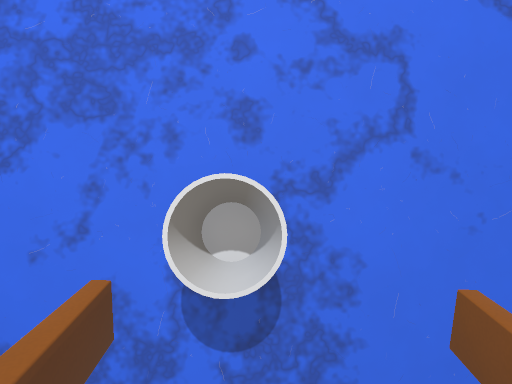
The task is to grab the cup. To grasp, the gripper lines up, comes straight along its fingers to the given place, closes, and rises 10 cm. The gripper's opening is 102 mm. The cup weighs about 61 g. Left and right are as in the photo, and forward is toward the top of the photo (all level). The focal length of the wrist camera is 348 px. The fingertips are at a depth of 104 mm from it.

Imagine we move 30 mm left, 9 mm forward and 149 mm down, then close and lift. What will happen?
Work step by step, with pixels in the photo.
Open fingertips: (153, 244) and (294, 248)
Their height above the table: 55 mm
Way in: clear.
The fingers overlap it by 23 mm from their tips.
Width at the pads: 82 mm
Once gripped, the pads press on it head-on.
Weight: about 61 g
Center of mass: (228, 233)
The pads can hold that.
Answer: It's held firmly, and lifts cleanly.

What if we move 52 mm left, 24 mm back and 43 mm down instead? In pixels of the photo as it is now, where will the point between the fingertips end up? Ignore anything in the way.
(149, 345)

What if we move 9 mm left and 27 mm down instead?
(253, 295)
